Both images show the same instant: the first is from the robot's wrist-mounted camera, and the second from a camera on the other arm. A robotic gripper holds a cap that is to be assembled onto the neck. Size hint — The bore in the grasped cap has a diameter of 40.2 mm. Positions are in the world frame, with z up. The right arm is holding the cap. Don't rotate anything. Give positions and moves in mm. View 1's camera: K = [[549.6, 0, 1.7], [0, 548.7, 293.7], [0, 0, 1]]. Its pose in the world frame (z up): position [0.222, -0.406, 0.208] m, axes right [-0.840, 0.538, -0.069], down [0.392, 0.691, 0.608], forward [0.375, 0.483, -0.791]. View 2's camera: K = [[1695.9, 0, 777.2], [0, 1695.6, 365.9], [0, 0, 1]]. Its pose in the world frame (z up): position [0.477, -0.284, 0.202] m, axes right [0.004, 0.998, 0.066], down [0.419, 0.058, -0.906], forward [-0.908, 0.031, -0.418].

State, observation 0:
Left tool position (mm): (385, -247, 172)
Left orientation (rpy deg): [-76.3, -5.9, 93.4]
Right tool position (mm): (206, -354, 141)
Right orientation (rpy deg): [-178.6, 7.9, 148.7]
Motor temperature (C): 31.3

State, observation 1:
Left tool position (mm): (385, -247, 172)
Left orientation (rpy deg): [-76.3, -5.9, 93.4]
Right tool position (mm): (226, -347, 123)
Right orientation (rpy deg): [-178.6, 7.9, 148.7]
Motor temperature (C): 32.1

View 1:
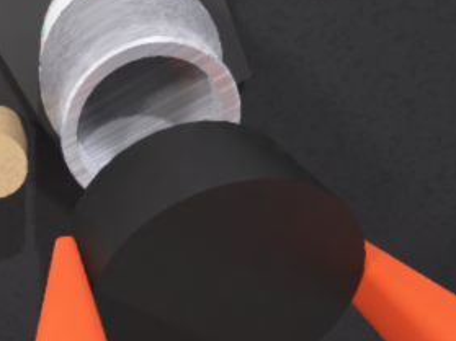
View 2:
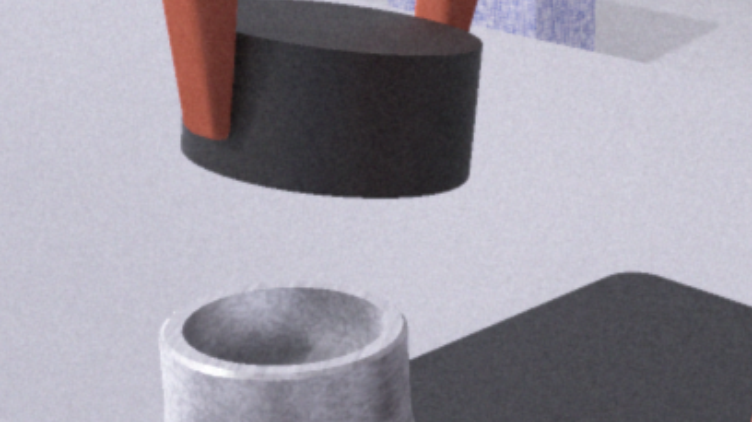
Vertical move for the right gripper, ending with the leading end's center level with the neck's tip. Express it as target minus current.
(0, 0, -29)
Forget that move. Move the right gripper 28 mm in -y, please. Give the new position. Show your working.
Now at (226, -347, 123)
Move by (0, -28, 0)
x: 226 + 0 = 226
y: -347 - 28 = -375
z: 123 + 0 = 123
=> (226, -375, 123)
